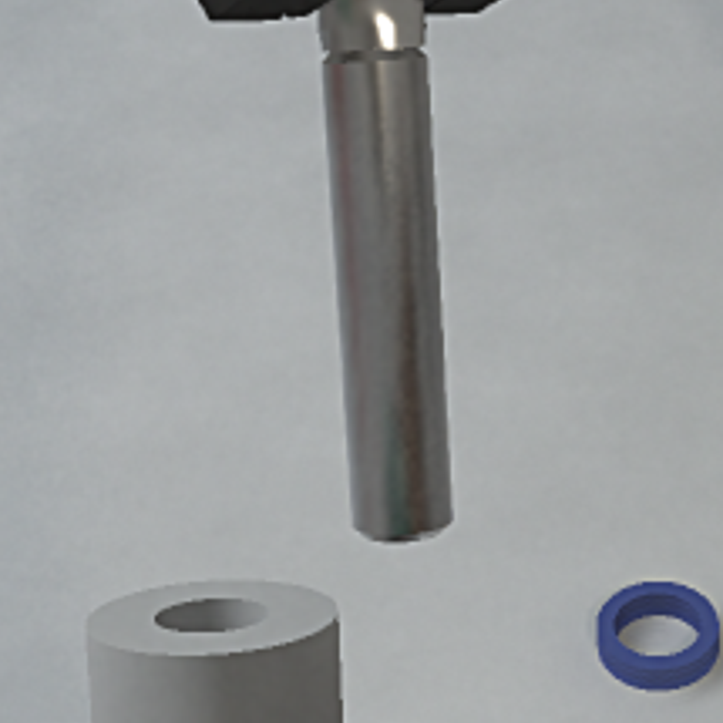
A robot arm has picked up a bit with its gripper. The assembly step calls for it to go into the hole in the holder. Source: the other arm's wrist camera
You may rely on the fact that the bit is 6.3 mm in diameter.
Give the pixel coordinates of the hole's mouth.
[211, 615]
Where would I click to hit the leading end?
[402, 531]
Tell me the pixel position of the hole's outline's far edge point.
[213, 598]
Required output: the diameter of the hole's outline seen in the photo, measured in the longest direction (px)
116 px
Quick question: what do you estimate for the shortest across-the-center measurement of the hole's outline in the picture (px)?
34 px
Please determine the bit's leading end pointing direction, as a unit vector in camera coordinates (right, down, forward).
[0.07, 0.98, 0.20]
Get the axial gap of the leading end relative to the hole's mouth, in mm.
5 mm
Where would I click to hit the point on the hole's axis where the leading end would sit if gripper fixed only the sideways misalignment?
[207, 531]
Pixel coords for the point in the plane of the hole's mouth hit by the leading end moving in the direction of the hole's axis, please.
[406, 616]
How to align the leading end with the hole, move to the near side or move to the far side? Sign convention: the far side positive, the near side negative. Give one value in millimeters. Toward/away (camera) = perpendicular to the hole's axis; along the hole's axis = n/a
2
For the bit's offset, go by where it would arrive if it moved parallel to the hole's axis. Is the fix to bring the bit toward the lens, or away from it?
Away from the lens, 2 mm.
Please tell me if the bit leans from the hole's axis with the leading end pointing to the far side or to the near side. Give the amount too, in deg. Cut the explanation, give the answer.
Far side, 1 degree
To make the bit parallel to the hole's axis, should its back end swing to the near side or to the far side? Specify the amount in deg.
Far side, 1 degree
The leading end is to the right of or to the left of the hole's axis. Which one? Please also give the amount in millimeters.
Right, 12 mm
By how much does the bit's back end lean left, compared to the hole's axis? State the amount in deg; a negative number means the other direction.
1
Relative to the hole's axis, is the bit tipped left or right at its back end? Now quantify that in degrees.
Left, 1 degree
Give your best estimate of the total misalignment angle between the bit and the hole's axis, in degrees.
2 degrees
